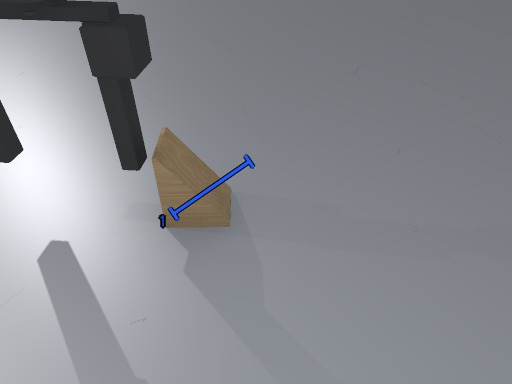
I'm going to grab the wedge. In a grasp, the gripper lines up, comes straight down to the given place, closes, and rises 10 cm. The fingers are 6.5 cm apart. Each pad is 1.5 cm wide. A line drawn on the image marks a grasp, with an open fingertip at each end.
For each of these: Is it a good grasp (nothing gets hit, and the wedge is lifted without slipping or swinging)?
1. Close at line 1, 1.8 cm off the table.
No
